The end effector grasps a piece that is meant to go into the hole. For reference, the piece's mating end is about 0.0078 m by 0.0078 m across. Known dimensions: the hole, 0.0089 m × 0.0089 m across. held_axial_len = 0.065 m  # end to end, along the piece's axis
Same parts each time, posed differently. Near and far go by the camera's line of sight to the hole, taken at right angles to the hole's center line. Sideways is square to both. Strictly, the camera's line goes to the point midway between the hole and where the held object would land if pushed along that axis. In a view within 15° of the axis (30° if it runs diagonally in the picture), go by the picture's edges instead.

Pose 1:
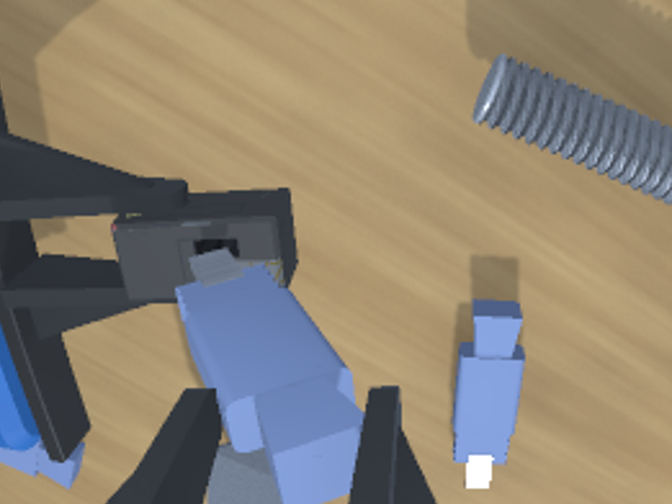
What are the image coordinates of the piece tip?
(210, 269)

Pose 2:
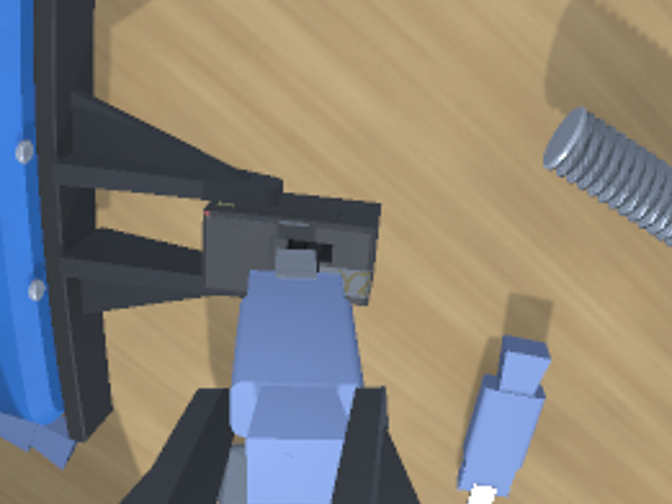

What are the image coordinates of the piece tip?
(294, 266)

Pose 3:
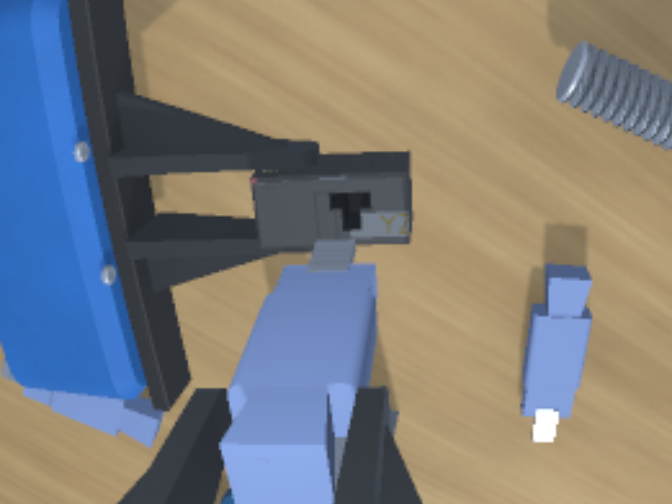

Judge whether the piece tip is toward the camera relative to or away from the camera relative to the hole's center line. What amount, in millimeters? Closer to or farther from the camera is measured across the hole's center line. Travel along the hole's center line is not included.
0.0 mm

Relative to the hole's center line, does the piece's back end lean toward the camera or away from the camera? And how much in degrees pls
0 degrees

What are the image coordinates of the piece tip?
(337, 256)

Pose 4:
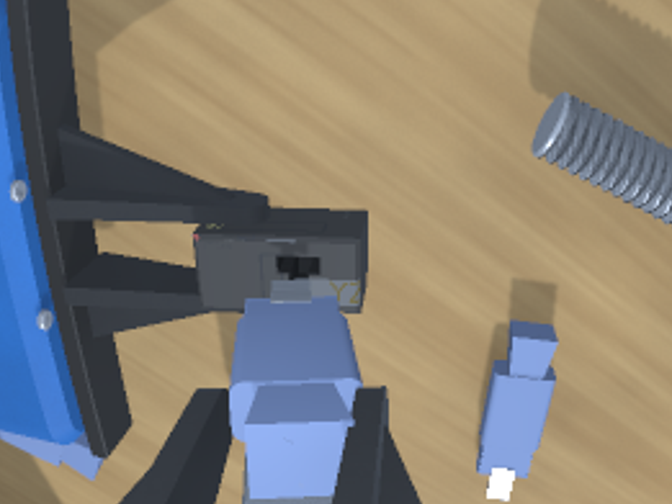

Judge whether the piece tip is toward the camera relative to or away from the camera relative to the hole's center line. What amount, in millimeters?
2.2 mm away

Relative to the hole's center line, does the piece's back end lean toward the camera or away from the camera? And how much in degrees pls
14 degrees toward

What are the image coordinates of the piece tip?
(290, 297)

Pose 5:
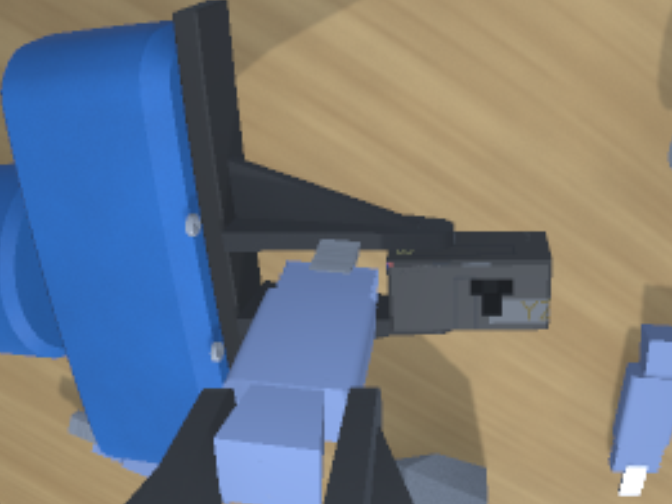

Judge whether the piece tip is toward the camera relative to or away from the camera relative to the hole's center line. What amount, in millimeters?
11.9 mm toward

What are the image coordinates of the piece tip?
(340, 256)

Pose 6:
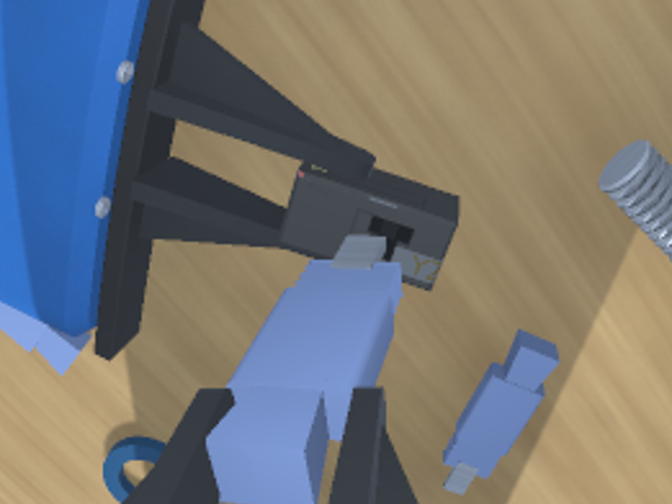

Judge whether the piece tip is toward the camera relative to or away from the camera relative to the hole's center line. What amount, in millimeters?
2.5 mm toward

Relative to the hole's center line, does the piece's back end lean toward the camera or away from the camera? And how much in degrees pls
3 degrees away

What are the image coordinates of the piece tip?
(368, 252)

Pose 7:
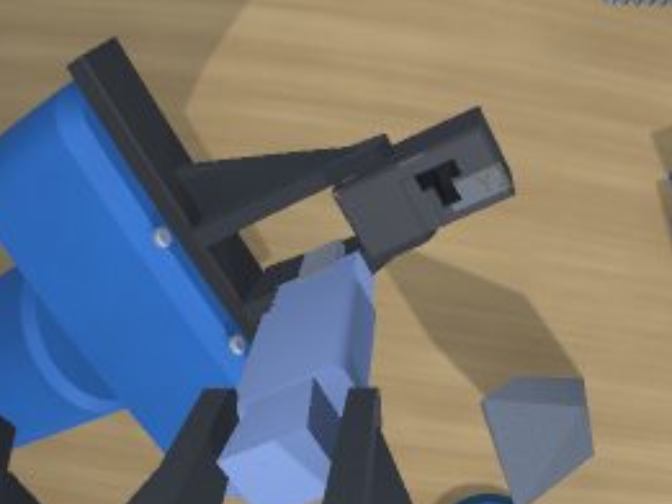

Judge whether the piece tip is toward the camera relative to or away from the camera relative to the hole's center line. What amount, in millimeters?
13.8 mm away

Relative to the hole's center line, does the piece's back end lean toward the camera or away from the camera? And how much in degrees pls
1 degree toward

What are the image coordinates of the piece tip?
(331, 260)

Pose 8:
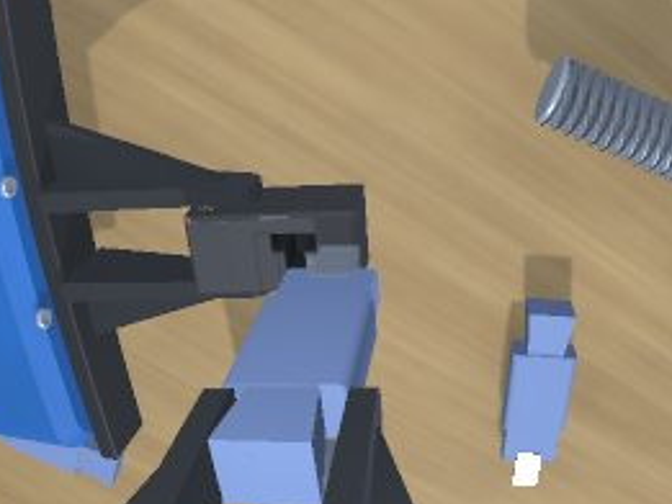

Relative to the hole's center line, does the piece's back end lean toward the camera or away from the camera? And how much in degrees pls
0 degrees

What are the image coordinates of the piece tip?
(341, 262)
